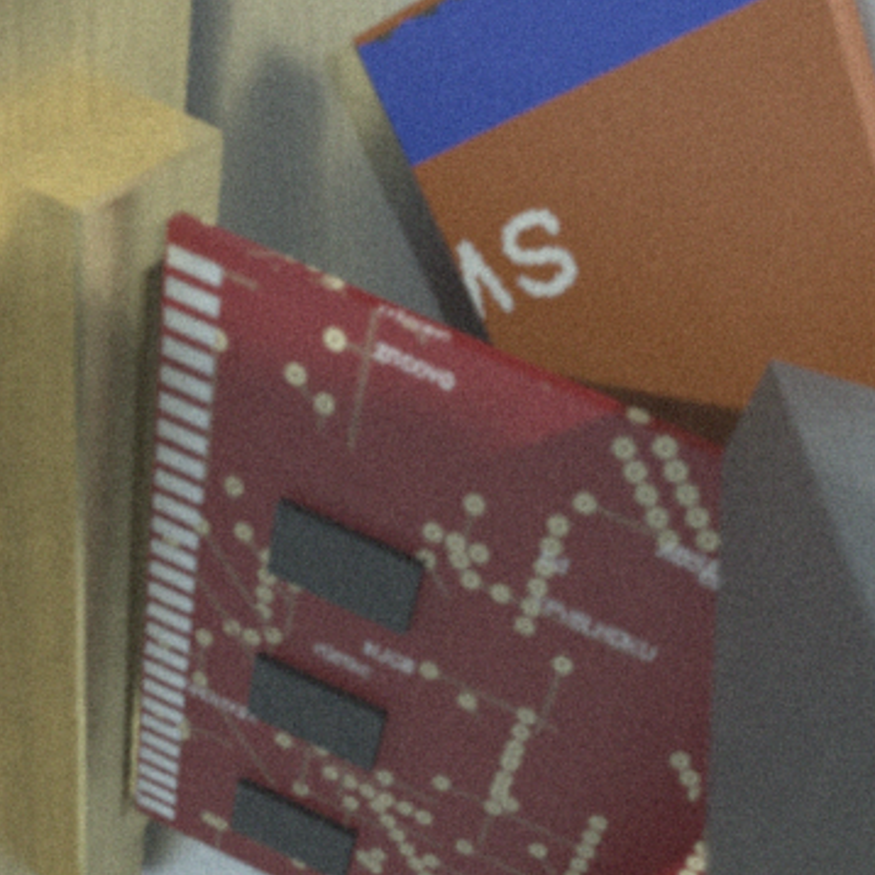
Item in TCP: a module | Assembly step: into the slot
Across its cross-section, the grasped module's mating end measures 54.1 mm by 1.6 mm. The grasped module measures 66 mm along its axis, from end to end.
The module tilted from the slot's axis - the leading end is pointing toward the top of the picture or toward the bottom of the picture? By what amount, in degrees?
1 deg down
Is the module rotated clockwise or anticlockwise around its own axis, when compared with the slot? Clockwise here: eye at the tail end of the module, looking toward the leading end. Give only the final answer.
Clockwise
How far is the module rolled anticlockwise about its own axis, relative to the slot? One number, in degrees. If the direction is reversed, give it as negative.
-3
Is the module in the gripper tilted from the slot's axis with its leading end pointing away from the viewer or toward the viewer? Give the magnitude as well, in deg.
1 deg away
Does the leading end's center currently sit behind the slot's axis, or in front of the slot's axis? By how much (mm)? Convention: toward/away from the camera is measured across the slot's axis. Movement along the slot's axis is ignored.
5 mm in front
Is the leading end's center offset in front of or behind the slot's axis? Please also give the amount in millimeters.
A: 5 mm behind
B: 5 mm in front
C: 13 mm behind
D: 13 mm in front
B
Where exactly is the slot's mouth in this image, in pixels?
(140, 592)
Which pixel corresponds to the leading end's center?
(151, 568)
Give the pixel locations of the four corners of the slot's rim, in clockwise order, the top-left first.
(145, 285), (162, 274), (137, 794), (125, 807)
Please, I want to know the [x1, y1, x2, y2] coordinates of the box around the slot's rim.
[125, 274, 162, 807]
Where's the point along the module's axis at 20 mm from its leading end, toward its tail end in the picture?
(388, 679)
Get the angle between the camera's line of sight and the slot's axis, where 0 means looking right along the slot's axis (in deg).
67
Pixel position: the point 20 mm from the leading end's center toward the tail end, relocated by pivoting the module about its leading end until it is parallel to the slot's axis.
(386, 685)
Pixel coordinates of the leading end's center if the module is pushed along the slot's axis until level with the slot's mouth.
(127, 557)
